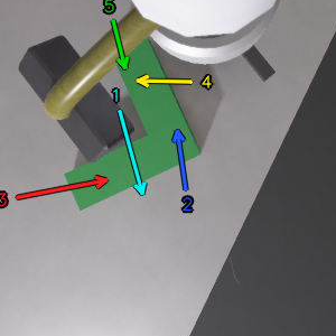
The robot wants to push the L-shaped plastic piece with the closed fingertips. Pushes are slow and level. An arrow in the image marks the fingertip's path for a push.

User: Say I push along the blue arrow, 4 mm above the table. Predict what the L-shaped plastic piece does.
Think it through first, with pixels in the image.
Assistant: The push goes from (185, 189) to (177, 131).
In the image, it goes mostly up.
The center of mass is at (140, 131).
The push's line passes right of the center of mass.
Pushing up, right of the center of mass, turns it counterclockwise.
Answer: It slides, and turns counterclockwise by about 25° (seen from above).
